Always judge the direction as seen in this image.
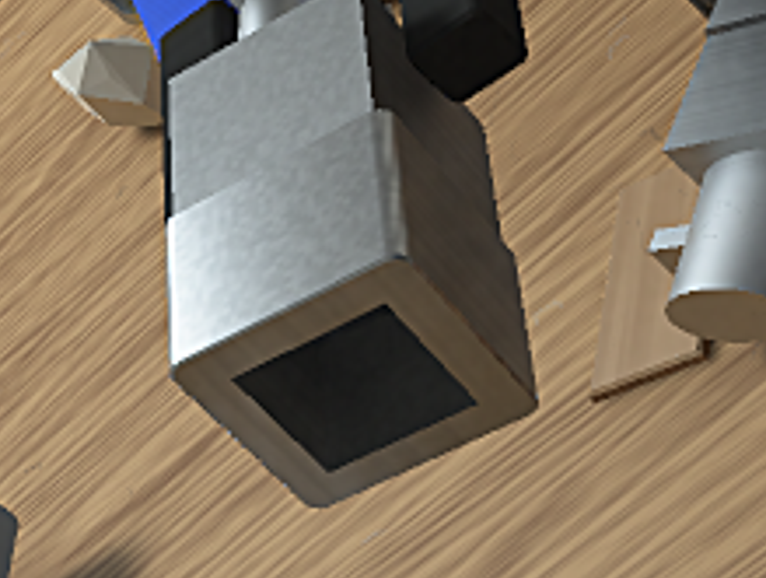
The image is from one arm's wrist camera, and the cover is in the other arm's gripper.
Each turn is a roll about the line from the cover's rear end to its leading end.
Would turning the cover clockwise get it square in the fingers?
no
